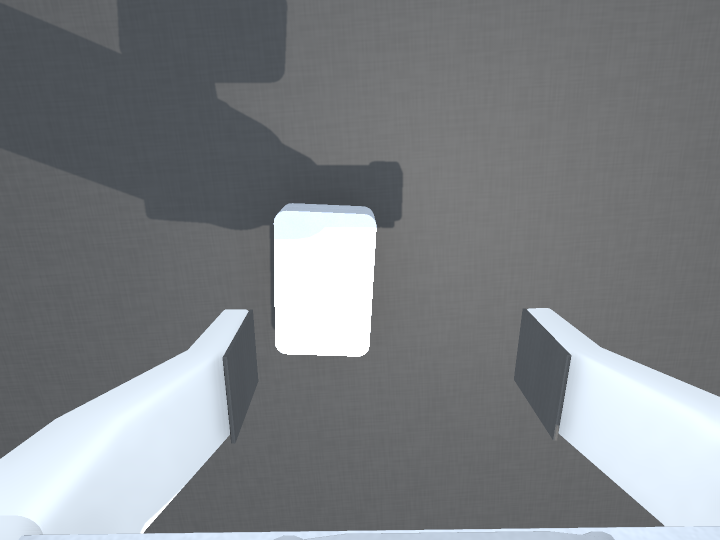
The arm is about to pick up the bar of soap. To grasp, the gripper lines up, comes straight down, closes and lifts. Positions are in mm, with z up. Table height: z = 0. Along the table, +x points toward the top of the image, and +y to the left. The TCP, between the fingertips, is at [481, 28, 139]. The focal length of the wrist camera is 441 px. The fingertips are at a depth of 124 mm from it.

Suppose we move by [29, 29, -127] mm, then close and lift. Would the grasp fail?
Yes.

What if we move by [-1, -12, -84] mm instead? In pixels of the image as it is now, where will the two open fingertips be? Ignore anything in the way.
[320, 262] and [479, 261]

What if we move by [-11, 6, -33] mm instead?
[260, 331] and [466, 330]

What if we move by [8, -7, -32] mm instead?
[293, 280] and [506, 280]

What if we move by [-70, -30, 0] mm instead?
[362, 537] and [584, 534]

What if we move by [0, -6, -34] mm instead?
[293, 300] and [500, 300]

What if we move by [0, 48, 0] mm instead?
[84, 347] and [349, 346]

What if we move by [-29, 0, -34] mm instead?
[280, 374] and [477, 373]

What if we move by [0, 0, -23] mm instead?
[270, 313] and [493, 312]
